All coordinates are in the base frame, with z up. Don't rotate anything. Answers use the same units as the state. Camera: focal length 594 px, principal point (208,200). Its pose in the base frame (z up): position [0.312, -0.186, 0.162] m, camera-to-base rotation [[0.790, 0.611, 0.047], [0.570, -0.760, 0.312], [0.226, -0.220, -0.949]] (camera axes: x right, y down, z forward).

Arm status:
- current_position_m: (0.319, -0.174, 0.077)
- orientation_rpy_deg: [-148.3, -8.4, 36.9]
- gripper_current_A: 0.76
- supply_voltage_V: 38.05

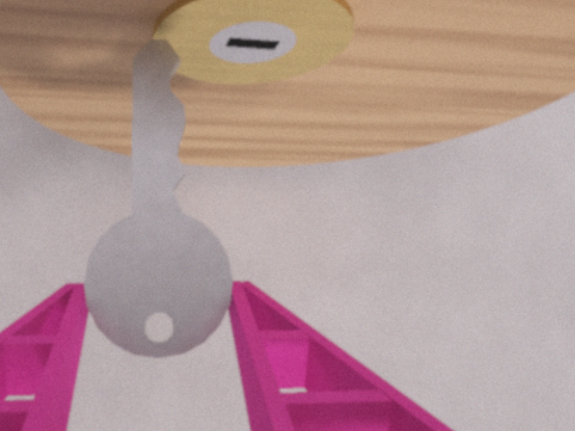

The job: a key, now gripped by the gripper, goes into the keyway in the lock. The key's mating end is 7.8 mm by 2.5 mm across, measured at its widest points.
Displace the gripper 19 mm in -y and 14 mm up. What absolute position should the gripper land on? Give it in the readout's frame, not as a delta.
(0.319, -0.193, 0.091)
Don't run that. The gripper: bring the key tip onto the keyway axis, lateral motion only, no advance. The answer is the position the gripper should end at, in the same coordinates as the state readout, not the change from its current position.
(0.331, -0.165, 0.077)
